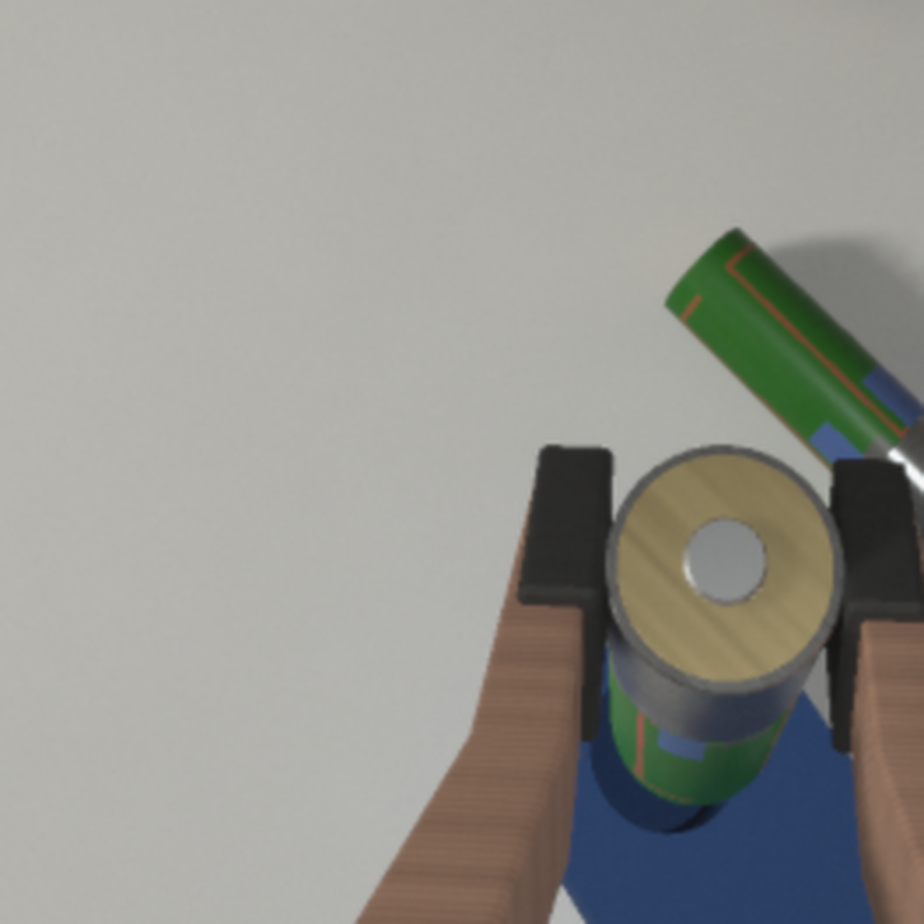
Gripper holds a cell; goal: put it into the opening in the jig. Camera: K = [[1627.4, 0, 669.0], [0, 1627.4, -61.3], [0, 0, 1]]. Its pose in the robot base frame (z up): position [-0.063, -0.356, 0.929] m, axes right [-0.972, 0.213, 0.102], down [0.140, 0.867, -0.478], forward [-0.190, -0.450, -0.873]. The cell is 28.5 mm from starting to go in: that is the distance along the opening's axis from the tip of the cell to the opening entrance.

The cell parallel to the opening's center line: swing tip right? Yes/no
No
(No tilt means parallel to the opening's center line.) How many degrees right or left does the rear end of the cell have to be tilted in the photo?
5° right.
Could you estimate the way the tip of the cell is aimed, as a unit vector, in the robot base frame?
[-0.06, 0.11, -0.99]
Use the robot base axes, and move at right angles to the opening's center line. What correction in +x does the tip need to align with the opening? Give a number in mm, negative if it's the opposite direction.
0.4
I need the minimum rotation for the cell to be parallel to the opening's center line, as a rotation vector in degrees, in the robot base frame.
[-7, -3, 0]
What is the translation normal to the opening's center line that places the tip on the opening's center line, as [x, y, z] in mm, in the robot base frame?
[0.4, 1.9, 0.0]
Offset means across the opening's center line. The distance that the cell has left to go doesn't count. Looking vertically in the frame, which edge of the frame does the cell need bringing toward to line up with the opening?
The bottom edge
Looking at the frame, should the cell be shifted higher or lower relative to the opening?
Lower
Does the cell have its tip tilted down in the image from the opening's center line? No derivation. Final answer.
Yes
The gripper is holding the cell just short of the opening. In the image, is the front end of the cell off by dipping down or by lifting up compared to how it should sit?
down
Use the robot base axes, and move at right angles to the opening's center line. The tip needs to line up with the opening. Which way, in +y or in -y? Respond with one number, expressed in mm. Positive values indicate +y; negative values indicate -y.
1.9
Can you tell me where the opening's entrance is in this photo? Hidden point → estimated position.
(668, 743)
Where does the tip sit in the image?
(695, 711)
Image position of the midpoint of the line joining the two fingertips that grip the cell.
(719, 522)
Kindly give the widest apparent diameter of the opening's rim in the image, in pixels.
177
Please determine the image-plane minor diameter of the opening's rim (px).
157
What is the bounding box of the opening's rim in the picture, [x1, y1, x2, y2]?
[589, 657, 747, 833]
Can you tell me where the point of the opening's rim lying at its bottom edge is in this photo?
(668, 833)
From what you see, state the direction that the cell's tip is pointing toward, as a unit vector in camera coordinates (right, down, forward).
[-0.02, 0.56, 0.83]
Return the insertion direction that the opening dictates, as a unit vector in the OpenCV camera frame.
[-0.10, 0.48, 0.87]
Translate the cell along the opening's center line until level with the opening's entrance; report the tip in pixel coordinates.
(668, 726)
